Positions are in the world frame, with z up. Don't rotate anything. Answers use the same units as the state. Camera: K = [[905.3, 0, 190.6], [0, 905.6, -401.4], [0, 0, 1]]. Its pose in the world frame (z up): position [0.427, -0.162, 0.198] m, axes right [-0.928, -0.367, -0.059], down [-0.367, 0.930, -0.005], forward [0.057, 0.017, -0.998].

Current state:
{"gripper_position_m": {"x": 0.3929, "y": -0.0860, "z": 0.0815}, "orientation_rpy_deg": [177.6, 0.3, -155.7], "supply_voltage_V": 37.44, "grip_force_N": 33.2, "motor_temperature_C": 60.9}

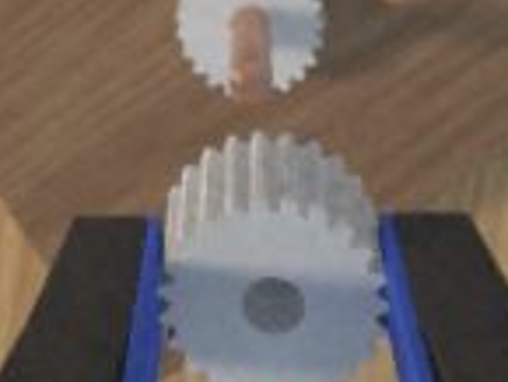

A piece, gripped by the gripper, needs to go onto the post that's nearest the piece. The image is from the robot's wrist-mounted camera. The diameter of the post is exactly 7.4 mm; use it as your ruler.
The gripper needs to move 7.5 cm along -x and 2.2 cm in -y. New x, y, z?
{"x": 0.3179, "y": -0.1080, "z": 0.0815}
